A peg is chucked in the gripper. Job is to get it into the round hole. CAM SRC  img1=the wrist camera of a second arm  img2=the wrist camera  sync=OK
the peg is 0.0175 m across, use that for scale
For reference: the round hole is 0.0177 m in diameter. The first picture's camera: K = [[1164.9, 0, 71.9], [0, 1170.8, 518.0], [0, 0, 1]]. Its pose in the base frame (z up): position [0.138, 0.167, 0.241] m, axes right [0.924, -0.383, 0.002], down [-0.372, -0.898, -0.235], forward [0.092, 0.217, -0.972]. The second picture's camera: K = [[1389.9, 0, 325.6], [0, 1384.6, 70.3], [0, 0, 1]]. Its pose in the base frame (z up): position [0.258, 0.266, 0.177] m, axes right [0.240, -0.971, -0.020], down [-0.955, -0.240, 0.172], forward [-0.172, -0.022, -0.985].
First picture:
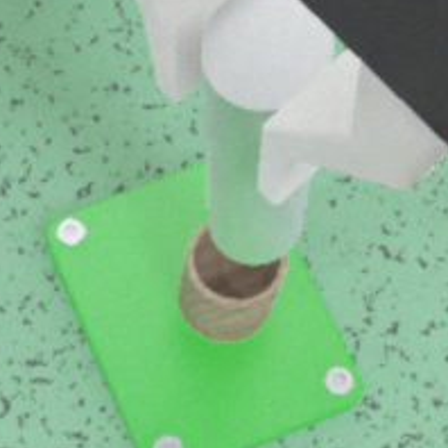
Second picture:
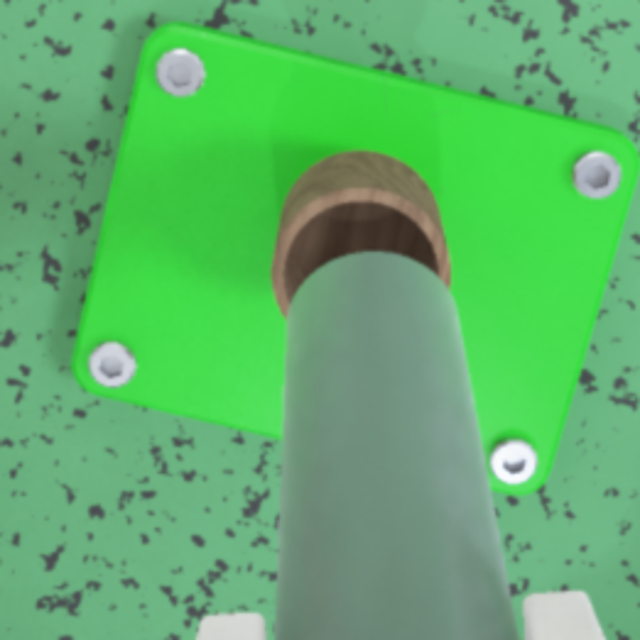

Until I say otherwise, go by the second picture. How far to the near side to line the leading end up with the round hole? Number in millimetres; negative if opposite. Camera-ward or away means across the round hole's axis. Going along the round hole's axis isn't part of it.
-0.3
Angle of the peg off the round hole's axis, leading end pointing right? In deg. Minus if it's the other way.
-1
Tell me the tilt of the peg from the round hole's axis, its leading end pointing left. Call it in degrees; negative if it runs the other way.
1
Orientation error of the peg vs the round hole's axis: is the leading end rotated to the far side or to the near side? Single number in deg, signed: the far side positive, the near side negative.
-11
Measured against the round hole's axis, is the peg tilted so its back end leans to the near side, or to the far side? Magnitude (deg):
Far side, 11 deg
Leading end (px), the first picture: (255, 218)
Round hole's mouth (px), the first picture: (236, 258)
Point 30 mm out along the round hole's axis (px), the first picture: (260, 182)
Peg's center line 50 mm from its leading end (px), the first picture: (263, 95)
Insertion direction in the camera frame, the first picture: [0.00, 0.24, 0.97]
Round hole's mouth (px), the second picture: (361, 276)
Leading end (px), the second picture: (372, 328)
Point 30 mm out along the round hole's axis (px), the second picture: (362, 378)
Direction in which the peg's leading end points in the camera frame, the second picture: [-0.01, -0.35, 0.94]
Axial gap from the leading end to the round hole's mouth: 17.8 mm
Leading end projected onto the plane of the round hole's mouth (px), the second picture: (370, 272)
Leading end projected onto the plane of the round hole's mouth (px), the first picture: (241, 261)
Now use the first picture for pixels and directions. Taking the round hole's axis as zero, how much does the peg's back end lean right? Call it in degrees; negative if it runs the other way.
-5
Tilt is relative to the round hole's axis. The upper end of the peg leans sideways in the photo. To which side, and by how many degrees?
Left, 5°
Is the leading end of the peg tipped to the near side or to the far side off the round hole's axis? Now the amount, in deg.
Far side, 10 deg
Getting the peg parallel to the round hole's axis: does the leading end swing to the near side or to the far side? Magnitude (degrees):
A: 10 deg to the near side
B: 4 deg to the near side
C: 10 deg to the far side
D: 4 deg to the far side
A
